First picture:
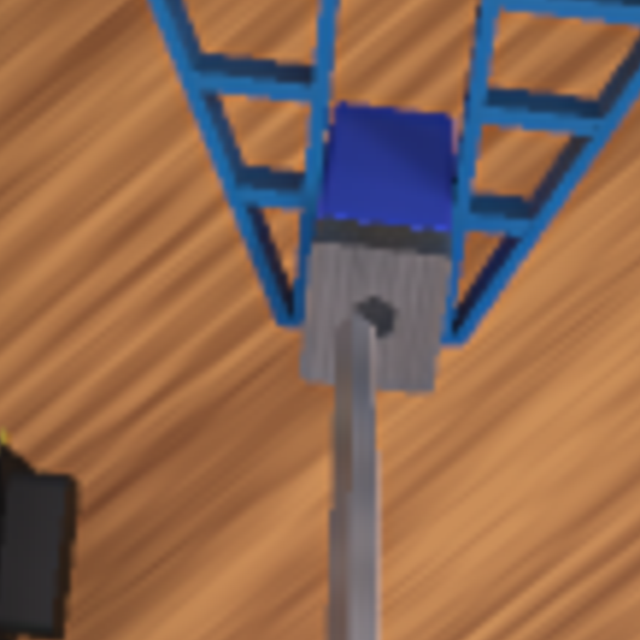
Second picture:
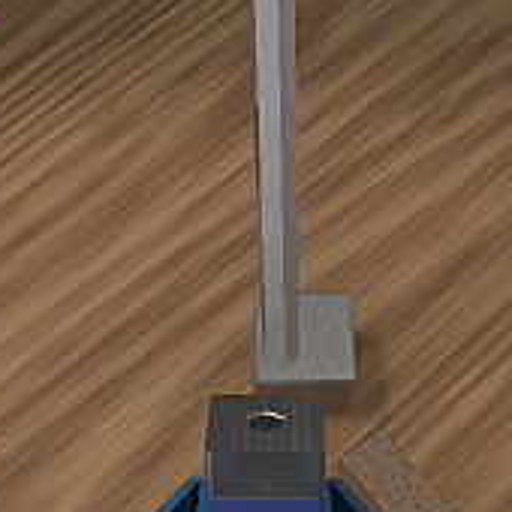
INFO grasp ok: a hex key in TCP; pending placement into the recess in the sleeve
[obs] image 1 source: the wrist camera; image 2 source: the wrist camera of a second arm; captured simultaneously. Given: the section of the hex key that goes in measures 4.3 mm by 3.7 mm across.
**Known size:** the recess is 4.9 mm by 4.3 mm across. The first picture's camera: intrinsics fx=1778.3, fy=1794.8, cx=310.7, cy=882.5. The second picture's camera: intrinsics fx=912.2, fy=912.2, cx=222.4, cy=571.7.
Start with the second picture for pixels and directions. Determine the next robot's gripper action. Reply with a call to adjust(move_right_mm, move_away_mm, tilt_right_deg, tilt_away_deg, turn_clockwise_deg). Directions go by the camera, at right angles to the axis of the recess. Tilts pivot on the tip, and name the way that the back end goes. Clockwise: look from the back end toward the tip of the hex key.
adjust(-1.7, 2.8, 2, 0, 13)
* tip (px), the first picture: (356, 334)
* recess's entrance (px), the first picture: (373, 320)
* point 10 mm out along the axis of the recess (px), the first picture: (369, 366)
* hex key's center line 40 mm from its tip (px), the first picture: (353, 564)
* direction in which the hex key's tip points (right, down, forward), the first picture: [0.02, -0.68, 0.73]
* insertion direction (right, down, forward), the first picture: [0.07, -0.68, 0.73]
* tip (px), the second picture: (280, 359)
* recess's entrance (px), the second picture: (265, 421)
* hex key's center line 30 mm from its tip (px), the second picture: (273, 59)
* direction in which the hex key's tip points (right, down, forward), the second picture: [0.06, 0.80, 0.60]
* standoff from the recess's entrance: 9.3 mm
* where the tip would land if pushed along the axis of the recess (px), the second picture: (279, 432)
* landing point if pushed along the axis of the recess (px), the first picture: (360, 292)
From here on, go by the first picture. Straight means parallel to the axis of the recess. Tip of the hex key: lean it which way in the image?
Right
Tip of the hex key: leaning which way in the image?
Left
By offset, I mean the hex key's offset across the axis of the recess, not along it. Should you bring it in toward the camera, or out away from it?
Out away from it
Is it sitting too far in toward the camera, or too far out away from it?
Too far in toward the camera
